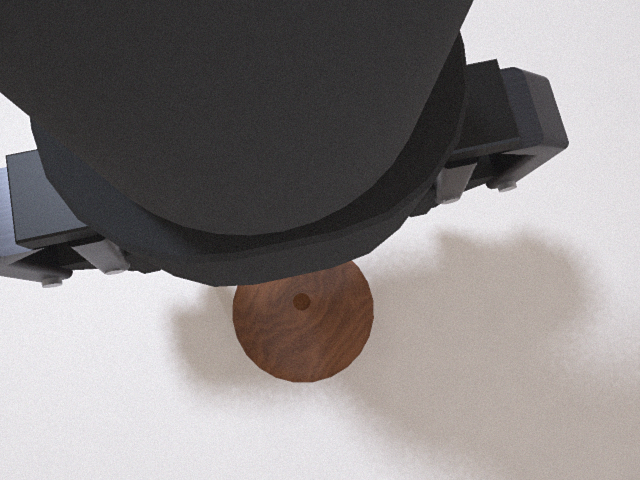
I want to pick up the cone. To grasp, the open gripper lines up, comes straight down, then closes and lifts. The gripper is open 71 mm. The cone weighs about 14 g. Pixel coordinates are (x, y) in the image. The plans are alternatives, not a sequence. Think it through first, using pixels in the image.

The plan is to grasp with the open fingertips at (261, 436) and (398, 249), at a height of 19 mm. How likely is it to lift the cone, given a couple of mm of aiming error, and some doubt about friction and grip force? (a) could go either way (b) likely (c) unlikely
Way in: clear.
The fingers overlap it by 8 mm from their tips.
They meet a corner or a slope.
That's too steep for friction to hold.
Answer: c

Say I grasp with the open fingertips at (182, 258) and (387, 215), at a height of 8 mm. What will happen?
Way in: clear.
The fingers overlap it by 2 mm from their tips.
They meet a corner or a slope.
That's too steep for friction to hold.
Answer: It slips out as the fingers close.
